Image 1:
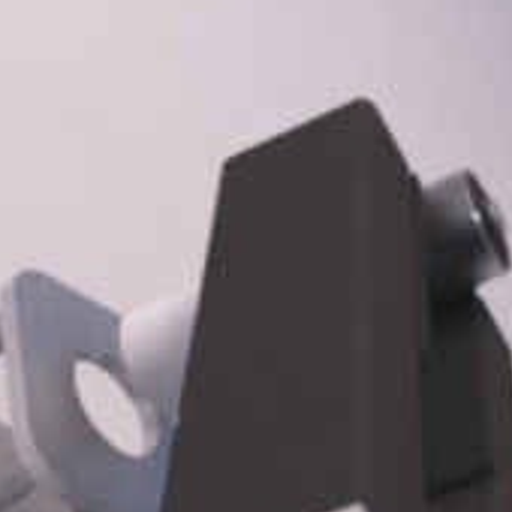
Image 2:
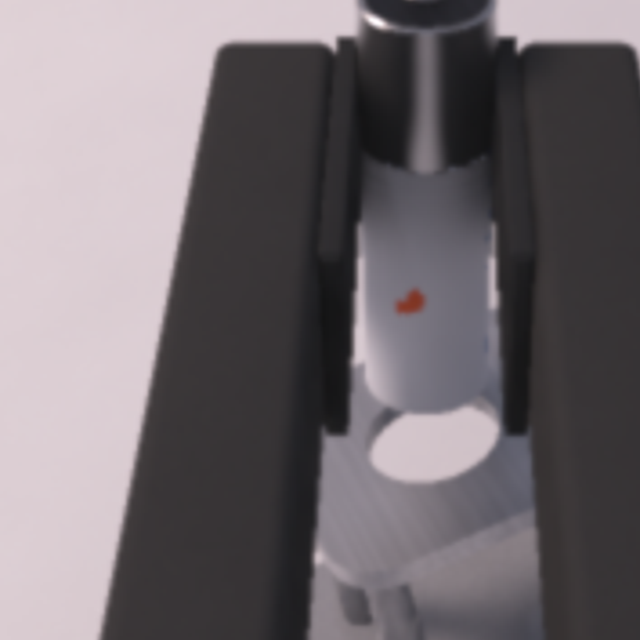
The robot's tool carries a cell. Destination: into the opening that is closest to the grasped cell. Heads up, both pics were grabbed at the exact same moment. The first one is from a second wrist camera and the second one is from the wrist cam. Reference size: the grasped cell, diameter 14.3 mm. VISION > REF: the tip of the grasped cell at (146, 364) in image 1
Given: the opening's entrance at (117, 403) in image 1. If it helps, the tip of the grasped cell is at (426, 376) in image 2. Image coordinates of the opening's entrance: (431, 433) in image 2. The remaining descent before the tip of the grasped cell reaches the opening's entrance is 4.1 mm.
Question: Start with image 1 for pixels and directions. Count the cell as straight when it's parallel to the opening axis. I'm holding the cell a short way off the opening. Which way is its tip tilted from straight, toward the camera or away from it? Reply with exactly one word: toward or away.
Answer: toward

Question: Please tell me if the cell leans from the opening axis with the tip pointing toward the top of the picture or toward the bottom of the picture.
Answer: up

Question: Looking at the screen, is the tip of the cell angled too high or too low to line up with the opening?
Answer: Too high

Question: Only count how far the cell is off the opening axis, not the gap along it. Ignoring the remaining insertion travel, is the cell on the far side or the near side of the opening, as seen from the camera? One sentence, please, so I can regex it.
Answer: It is on the far side.

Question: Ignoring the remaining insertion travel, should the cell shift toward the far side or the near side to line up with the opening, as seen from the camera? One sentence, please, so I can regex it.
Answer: It should shift toward the near side.

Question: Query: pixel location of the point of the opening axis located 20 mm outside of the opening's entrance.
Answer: (234, 327)

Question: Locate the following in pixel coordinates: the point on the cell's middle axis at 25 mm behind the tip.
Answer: (312, 294)

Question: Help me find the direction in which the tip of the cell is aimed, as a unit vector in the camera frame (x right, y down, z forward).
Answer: [-0.89, 0.37, 0.25]

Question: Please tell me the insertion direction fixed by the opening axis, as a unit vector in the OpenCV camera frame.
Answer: [-0.80, 0.50, 0.33]

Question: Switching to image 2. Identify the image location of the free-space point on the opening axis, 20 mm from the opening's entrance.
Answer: (398, 298)

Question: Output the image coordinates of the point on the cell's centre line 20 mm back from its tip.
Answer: (426, 237)

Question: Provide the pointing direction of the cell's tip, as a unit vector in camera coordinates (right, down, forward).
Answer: [0.00, 0.83, 0.56]

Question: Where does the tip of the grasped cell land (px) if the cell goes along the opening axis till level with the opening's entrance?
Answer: (433, 402)

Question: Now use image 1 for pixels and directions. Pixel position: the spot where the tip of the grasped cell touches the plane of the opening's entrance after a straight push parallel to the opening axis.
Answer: (124, 379)
